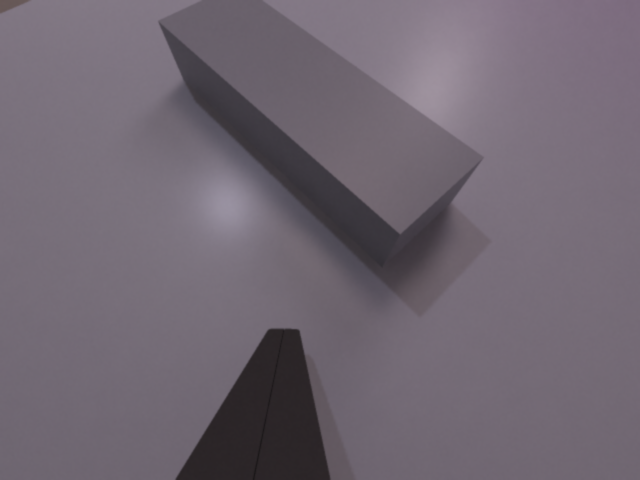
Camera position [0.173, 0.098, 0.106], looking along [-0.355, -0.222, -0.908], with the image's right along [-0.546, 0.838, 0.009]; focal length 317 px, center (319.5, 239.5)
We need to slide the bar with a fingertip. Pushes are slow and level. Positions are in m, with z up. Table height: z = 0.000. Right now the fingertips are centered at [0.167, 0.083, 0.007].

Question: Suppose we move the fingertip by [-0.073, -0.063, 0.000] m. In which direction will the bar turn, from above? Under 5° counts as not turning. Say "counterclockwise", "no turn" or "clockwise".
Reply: clockwise

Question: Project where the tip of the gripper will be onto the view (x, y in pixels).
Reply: [264, 104]

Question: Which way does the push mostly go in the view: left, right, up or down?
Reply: up

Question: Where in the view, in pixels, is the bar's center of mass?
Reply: [302, 110]

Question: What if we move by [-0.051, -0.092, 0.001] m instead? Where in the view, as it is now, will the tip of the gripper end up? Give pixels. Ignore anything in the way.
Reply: [176, 106]

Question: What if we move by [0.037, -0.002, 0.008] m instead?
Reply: [183, 463]
